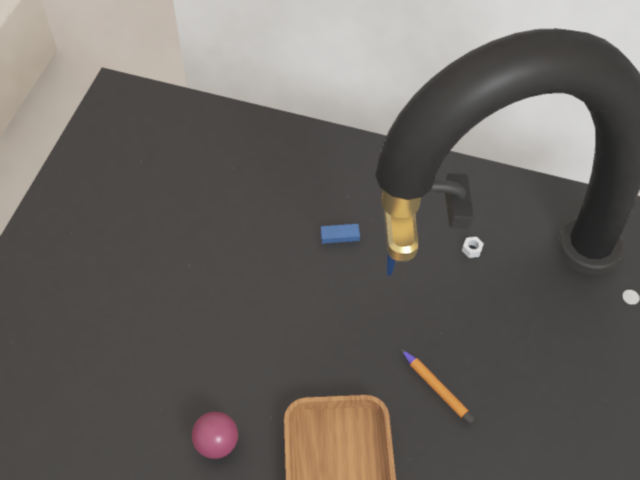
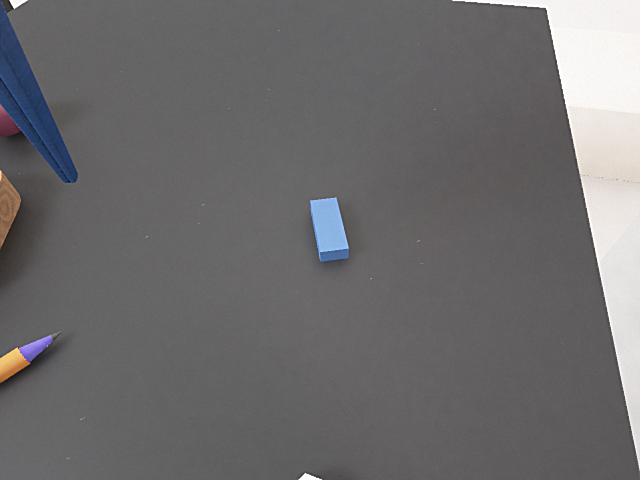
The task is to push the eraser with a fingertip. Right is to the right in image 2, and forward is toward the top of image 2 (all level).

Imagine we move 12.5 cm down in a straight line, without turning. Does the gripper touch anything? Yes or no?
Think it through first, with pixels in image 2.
Path of the gripper's tip: (71, 179) to (149, 306)
Height above the table: 11.9 cm to -0.6 cm
After 12.0 cm, a finger hits the table at (144, 301).
Answer: Yes
